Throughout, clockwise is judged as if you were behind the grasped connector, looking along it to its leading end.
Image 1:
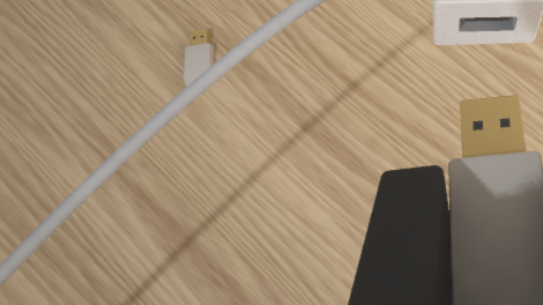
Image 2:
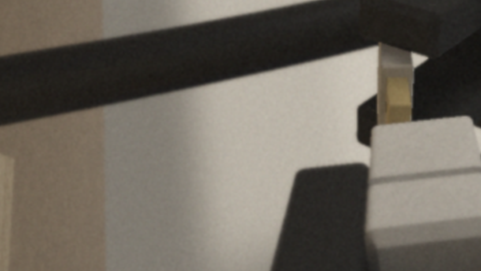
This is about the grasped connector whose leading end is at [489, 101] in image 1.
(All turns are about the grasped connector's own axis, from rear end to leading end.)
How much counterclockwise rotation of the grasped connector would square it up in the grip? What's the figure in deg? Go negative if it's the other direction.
0
